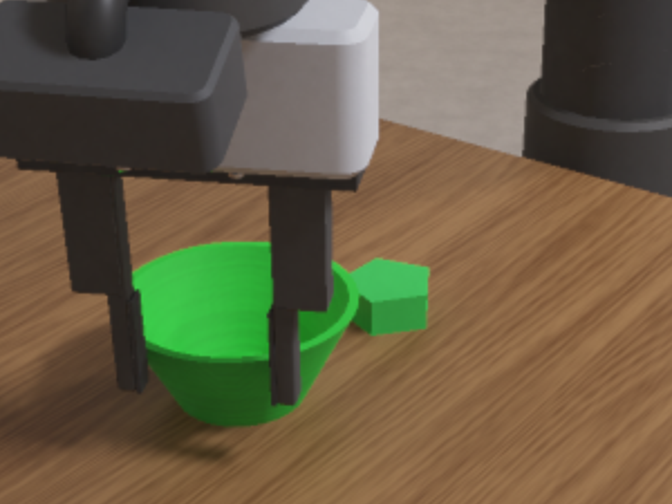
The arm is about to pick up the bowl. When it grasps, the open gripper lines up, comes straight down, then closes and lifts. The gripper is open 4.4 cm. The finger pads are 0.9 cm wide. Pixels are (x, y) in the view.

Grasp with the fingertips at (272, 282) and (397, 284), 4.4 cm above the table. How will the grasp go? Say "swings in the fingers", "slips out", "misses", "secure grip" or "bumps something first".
misses
